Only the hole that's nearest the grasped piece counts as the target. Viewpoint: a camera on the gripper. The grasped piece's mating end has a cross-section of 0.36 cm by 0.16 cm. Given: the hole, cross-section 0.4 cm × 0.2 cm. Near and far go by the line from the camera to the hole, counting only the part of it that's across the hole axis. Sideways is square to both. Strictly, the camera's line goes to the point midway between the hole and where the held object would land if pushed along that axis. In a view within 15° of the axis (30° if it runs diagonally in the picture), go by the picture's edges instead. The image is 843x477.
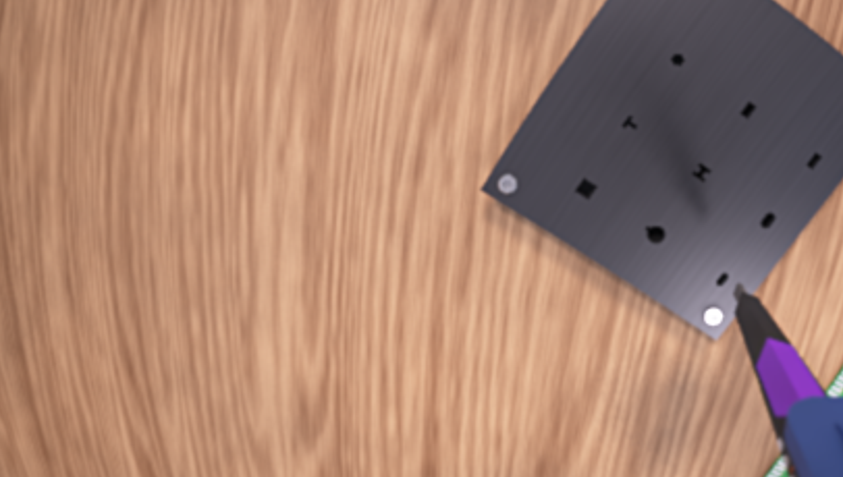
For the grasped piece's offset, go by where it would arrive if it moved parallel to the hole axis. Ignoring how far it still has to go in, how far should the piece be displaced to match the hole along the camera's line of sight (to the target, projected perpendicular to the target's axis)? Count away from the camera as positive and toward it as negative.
+5.2 mm
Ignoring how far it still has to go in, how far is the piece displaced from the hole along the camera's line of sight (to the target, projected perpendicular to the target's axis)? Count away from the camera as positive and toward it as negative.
-5.2 mm
